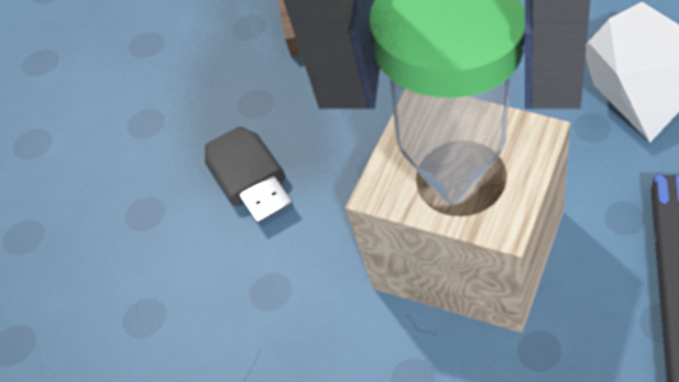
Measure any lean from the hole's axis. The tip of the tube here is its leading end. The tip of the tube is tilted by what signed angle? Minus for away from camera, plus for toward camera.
+5°

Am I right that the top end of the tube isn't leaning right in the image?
No

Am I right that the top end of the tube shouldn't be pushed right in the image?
Yes

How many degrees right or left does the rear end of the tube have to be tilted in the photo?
4° left.

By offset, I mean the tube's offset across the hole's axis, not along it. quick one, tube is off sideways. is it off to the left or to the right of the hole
to the left

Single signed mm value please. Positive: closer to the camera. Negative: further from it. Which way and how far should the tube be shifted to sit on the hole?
-18.2

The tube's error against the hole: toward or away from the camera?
Toward
